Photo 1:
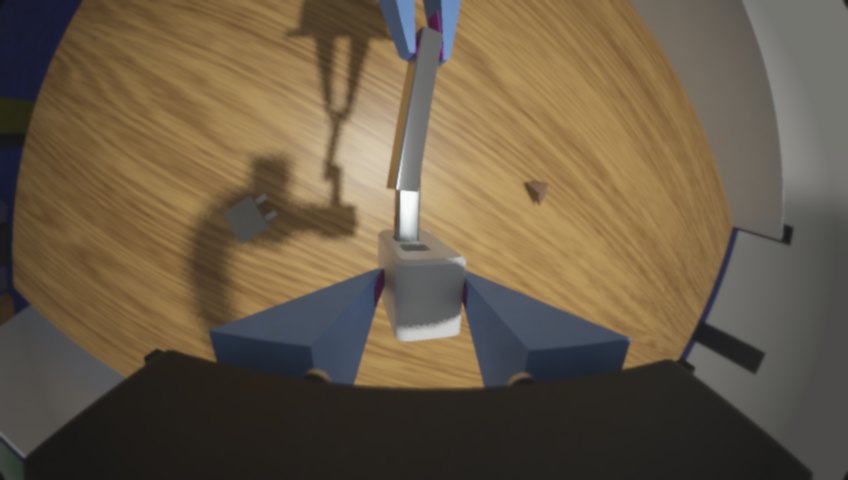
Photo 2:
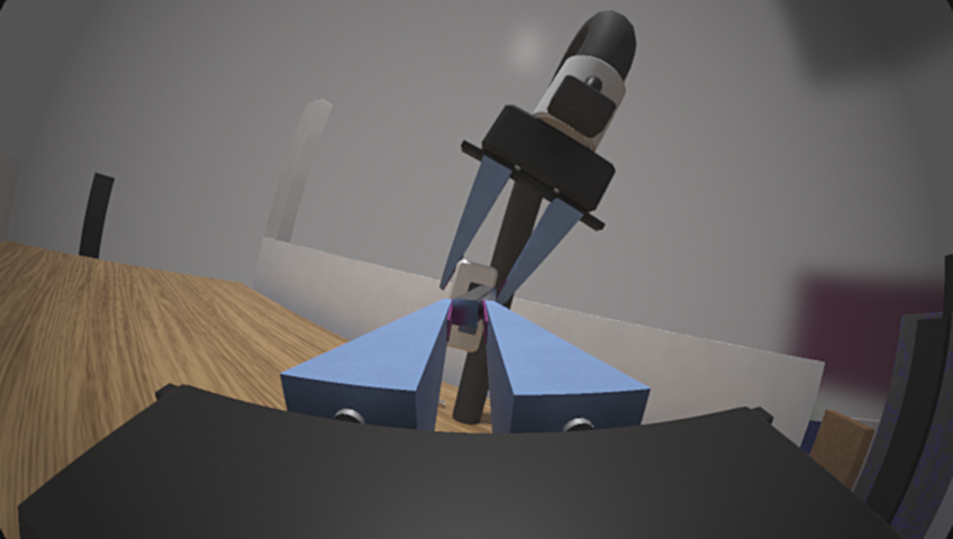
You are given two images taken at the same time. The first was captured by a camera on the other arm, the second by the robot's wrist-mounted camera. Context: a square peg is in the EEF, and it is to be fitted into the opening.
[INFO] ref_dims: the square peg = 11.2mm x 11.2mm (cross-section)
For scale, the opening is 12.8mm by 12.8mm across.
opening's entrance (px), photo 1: [414, 247]
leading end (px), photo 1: [401, 190]
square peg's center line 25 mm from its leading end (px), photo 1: [410, 134]
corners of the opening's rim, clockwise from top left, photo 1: [398, 244], [424, 243], [432, 250], [403, 251]
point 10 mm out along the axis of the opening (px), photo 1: [415, 225]
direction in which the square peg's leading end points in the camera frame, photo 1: [-0.15, 0.98, 0.10]
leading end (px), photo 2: [487, 294]
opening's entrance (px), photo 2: [476, 292]
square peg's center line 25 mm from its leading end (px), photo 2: [482, 298]
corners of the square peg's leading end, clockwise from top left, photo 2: [479, 285], [496, 286], [495, 303], [478, 302]
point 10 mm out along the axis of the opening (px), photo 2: [476, 292]
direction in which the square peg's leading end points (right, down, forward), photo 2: [0.15, -0.02, 0.99]
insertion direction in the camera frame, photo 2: [-0.01, 0.03, 1.00]
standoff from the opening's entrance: 26.0 mm
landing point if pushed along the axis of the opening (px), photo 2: [485, 293]
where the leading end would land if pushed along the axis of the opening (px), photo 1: [400, 248]
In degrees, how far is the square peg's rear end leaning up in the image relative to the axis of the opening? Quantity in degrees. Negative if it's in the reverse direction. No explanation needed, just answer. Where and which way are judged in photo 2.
-3
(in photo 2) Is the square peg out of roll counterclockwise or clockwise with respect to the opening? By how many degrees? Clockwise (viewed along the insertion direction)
12° counterclockwise
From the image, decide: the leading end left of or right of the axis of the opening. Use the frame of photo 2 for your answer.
right
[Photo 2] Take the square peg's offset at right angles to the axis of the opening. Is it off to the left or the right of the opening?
right
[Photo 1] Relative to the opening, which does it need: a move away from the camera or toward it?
away
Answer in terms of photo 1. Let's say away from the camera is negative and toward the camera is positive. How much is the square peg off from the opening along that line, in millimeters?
+2.6 mm
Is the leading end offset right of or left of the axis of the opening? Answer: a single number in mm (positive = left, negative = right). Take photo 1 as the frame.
6.5
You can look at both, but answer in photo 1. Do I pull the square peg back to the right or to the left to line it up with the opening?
right
